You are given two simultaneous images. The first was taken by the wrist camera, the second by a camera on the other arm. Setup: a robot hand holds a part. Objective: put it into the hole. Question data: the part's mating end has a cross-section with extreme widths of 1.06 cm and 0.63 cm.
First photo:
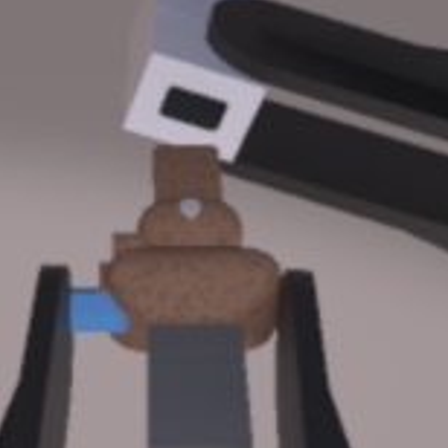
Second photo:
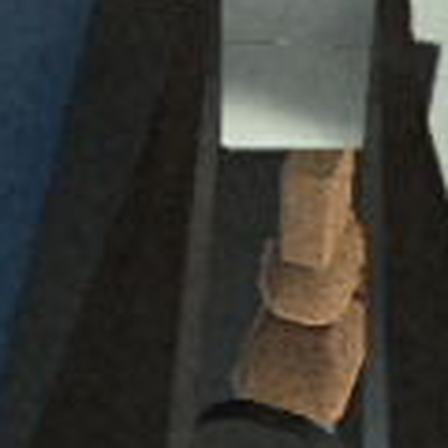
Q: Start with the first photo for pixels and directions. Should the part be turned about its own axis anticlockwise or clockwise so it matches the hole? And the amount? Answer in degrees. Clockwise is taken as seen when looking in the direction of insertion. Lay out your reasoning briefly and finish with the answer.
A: Across its tip, its midline runs from x=154, y=159 to x=216, y=159
Matched to the hole, that would run from x=156, y=151 to x=214, y=167
So it's rolled about 19° anticlockwise
So: 19° clockwise
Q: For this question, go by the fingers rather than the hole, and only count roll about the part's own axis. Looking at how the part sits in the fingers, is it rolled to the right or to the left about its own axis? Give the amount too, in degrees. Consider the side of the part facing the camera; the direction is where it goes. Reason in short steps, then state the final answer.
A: Across its tip, its midline runs from x=154, y=159 to x=216, y=159
Square in the fingers, that would run from x=154, y=159 to x=216, y=159
So it's rolled about 0°
So: 0°
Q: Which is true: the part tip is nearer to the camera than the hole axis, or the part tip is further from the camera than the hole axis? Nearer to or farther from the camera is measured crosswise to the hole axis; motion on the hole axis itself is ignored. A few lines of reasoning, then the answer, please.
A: The first photo: tip at x=185, y=159, hole at x=193, y=109
The second photo: tip at x=319, y=148, hole at x=291, y=86
Let g be the gap along the axis, d the offset away from the first photo's camera, and s the offset to the right in the first photo
s ≈ -1.2 mm
In the first photo it looks 8.1 mm out along the axis: 0.54 g + 0.84 d = 8.1
In the second photo it looks 3.6 mm across the axis (right is positive): 0.95 d - 0.3 s = 3.6
Solving: g = 9.7 mm, d = 3.4 mm
So: further
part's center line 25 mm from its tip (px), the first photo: x=190, y=261
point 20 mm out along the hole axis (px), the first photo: x=192, y=179
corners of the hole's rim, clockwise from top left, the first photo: x=169, y=83, x=230, y=102, x=216, y=133, x=156, y=115
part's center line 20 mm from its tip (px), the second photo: x=314, y=264
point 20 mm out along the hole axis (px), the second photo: x=286, y=206
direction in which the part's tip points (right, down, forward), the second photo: [-0.01, -0.81, -0.59]
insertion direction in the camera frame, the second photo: [0.00, -0.78, -0.63]
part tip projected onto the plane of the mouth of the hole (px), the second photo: x=322, y=87
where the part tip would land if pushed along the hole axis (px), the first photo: x=186, y=126
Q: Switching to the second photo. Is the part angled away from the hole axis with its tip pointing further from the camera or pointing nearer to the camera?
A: further
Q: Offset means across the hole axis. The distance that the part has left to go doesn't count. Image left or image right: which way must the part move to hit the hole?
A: Image left
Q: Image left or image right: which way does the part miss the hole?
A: Image right
